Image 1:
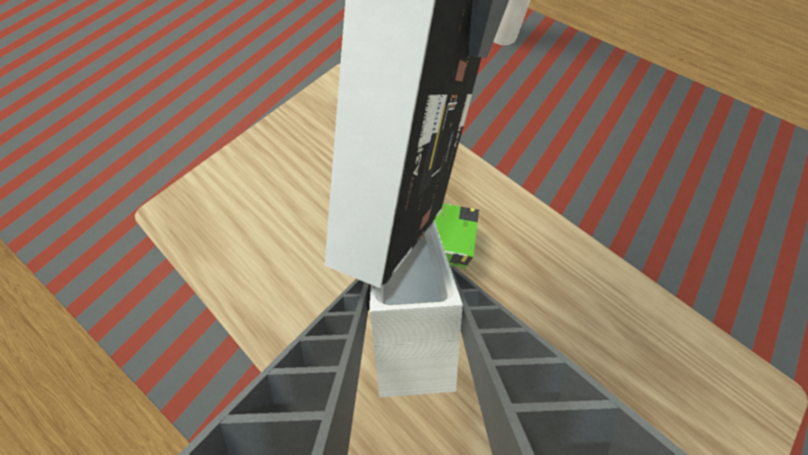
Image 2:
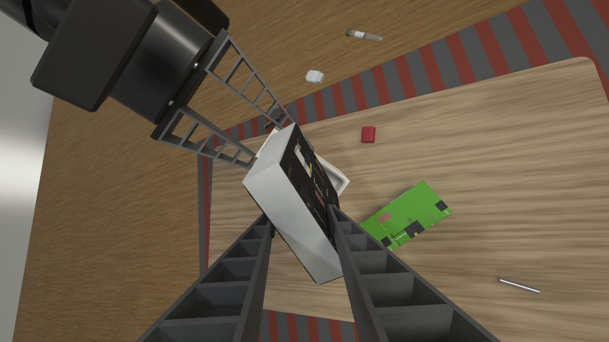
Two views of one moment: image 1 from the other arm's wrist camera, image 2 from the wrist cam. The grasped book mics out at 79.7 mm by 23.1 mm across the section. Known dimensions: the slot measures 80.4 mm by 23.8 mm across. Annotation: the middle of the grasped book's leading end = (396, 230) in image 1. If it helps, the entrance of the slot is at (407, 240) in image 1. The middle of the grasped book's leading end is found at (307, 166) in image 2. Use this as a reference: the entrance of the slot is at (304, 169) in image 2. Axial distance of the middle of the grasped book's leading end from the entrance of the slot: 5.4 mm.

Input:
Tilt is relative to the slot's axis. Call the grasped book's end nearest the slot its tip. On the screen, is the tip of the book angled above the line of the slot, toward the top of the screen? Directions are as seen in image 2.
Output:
Yes
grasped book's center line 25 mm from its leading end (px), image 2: (306, 177)
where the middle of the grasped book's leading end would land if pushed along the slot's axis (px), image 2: (306, 164)
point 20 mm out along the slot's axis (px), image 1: (405, 199)

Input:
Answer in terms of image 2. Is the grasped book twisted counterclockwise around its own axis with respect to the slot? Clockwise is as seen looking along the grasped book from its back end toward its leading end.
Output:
no

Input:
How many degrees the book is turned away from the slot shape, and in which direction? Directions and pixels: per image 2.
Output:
25° clockwise
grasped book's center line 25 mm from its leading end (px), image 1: (406, 177)

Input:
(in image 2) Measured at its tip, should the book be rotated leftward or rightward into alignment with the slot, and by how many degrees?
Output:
Leftward, 7°

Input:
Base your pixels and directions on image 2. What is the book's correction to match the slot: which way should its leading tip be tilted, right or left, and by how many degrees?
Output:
Left, 7 degrees
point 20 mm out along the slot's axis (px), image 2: (306, 174)

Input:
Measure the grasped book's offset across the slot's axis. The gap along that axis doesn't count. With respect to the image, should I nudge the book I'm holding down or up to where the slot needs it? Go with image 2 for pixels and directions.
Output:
down

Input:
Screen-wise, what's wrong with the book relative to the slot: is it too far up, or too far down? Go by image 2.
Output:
It's too far up on the screen.

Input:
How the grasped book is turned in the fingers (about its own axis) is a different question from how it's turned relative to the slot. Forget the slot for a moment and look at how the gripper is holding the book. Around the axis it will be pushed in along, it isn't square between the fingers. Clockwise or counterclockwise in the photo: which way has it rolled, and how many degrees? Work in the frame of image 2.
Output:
counterclockwise, 28 degrees
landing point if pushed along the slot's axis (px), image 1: (396, 241)

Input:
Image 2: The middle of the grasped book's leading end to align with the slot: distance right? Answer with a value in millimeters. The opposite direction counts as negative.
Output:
-2.4
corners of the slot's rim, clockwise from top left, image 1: (381, 205), (422, 203), (450, 297), (380, 302)
